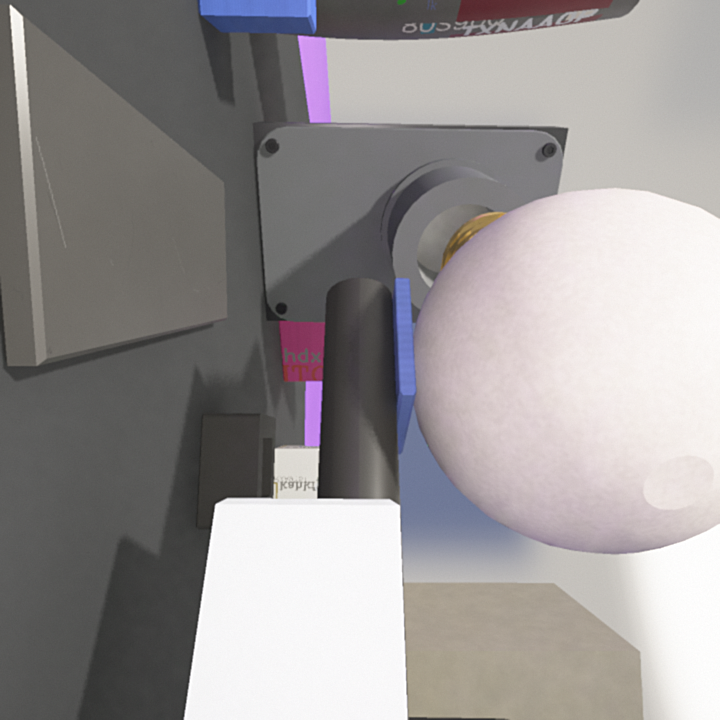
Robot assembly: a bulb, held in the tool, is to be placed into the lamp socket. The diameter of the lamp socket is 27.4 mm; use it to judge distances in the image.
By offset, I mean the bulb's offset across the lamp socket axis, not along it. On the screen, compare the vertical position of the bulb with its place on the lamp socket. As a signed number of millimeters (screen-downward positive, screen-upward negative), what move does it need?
+3 mm
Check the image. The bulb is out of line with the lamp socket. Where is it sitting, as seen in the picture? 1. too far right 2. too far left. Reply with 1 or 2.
1
